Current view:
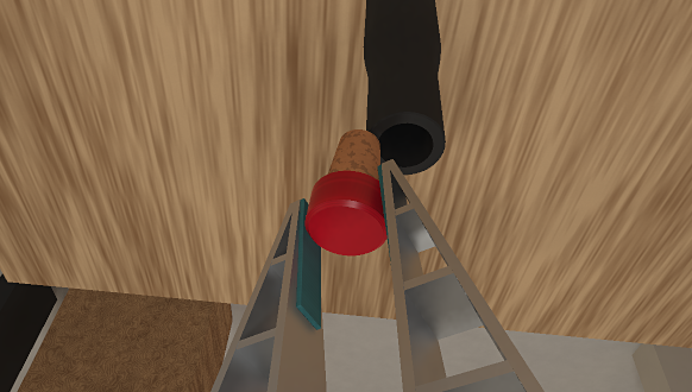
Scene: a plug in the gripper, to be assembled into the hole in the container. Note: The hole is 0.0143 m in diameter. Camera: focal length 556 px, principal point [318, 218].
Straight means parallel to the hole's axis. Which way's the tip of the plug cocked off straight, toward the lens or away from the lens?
Toward
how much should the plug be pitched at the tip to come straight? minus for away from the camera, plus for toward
-2°
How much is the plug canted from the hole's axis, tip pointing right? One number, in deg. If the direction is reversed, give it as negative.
4
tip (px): [359, 145]
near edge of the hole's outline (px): [406, 123]
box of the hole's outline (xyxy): [377, 123, 433, 167]
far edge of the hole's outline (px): [404, 167]
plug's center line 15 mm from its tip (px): [353, 185]
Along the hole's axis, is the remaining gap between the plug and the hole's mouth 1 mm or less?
yes
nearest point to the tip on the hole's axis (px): [405, 147]
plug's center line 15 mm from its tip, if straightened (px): [357, 184]
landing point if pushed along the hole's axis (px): [359, 144]
